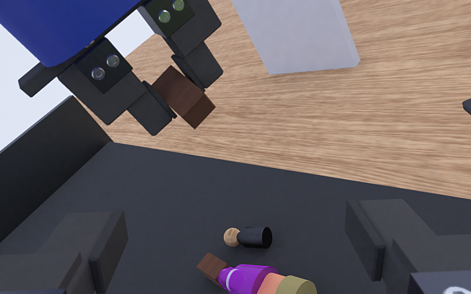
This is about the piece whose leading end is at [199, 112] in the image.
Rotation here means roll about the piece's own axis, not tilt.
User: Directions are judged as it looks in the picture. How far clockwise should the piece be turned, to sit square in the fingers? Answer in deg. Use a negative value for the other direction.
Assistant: 6
